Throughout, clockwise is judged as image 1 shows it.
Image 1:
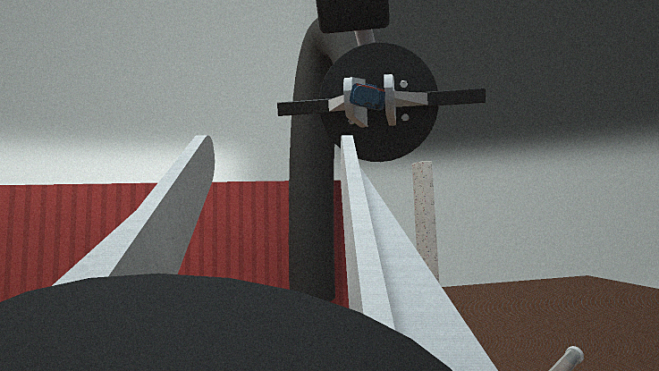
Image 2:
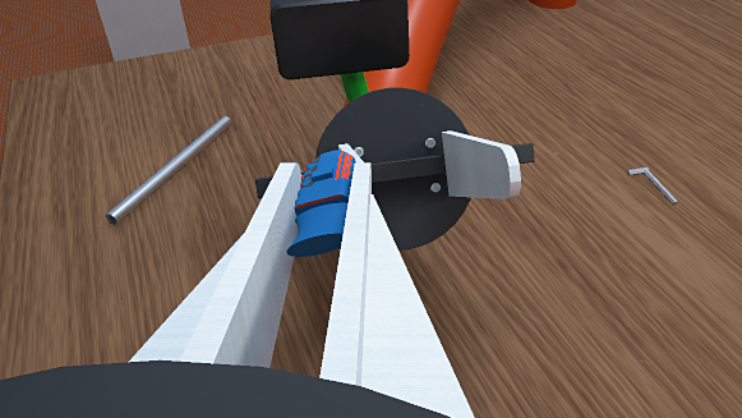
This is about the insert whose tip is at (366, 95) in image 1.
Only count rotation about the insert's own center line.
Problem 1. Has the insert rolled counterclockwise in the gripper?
No

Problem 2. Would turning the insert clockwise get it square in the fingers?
No
